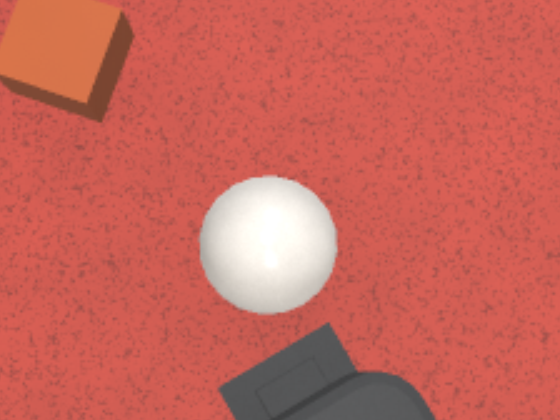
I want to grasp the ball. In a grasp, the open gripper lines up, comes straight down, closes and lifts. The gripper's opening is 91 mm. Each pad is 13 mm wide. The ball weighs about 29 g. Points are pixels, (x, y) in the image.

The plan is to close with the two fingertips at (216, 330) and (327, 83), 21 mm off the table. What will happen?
It's held firmly, and lifts cleanly.
